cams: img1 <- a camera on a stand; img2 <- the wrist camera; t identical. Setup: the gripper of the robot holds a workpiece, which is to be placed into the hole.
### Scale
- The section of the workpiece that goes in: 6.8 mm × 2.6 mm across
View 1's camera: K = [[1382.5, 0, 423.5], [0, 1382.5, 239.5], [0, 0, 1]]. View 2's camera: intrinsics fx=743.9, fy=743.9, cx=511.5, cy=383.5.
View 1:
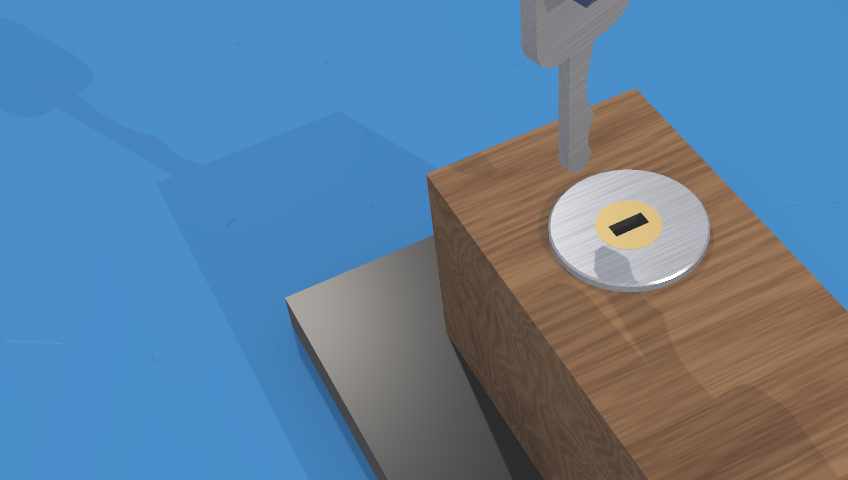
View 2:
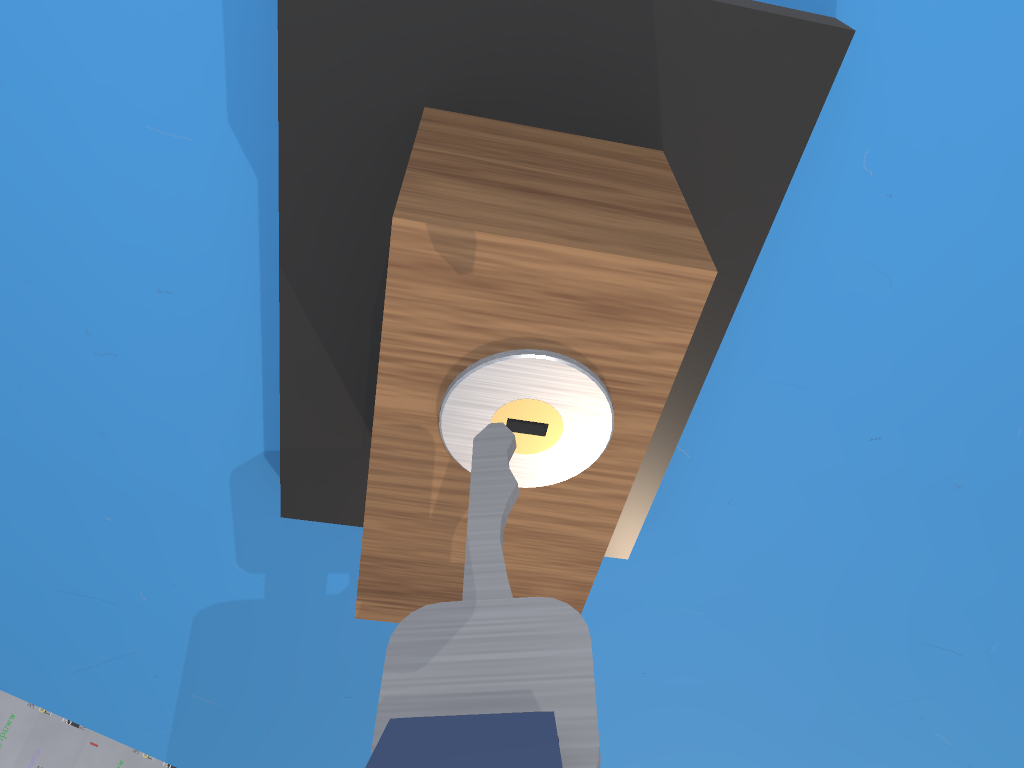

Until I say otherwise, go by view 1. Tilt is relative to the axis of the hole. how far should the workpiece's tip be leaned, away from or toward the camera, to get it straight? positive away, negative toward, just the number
-2°
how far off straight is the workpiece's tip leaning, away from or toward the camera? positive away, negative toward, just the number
+2°
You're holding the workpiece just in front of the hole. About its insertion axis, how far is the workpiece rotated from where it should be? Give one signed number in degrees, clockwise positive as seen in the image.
-17°
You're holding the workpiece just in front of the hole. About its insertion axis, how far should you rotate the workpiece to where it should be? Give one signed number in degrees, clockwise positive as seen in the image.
+17°
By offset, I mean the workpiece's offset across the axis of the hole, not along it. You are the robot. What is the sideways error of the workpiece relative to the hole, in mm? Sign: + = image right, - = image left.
-10 mm
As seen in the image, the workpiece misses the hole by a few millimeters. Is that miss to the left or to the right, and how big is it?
To the left, 10 mm
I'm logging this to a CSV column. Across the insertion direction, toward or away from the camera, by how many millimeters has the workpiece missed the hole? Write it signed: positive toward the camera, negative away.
-4
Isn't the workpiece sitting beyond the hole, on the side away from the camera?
Yes
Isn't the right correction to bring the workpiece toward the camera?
Yes
